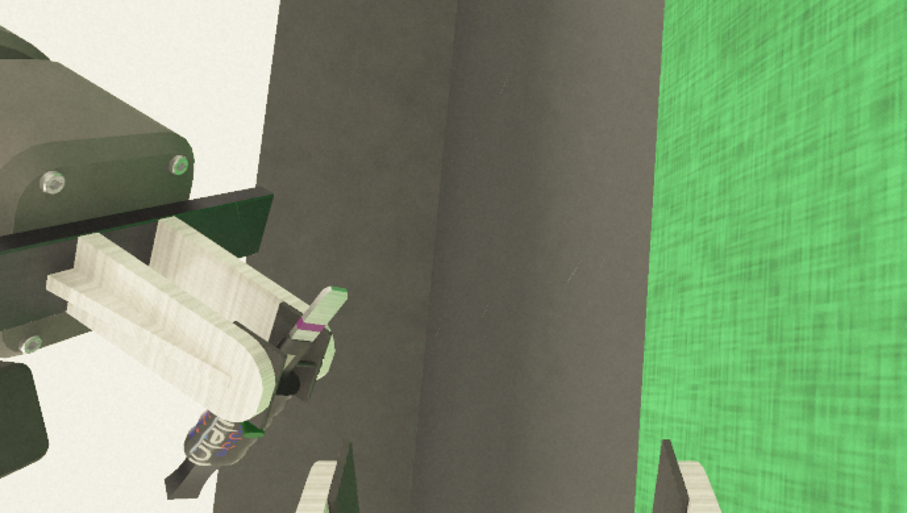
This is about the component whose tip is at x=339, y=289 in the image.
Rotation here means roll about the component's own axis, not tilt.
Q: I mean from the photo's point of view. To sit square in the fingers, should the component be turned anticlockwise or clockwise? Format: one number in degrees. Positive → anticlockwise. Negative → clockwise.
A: 30
